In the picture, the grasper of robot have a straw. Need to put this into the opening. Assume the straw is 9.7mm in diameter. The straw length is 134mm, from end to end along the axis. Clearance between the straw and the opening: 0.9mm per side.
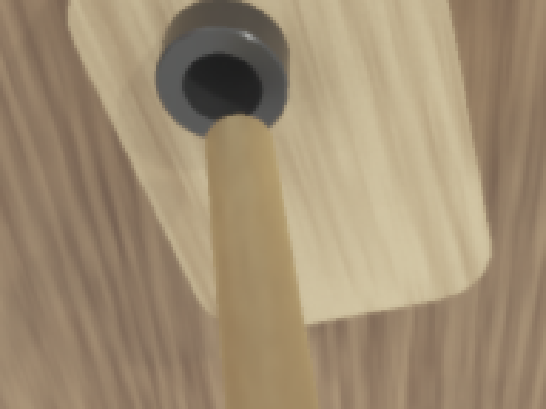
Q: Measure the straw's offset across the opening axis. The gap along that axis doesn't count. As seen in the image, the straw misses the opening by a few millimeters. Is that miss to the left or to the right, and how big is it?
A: To the right, 3.3 mm
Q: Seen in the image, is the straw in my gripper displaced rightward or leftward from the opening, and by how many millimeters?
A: Rightward, 3.3 mm
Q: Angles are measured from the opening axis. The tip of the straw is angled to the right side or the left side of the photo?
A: It is angled to the left side.
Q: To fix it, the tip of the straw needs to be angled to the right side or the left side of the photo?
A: It needs to be angled to the right side.
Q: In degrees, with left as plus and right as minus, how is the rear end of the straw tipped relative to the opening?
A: -7°
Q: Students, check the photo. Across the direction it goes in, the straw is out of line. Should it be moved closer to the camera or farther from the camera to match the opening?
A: Closer
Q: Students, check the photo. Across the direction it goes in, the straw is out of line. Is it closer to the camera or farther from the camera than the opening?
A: Farther
